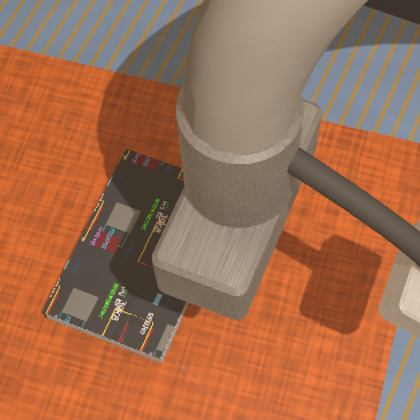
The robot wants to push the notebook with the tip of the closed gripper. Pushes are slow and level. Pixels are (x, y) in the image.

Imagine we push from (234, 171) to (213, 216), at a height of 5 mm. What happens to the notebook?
It slides, and turns clockwise by about 10° (seen from above).
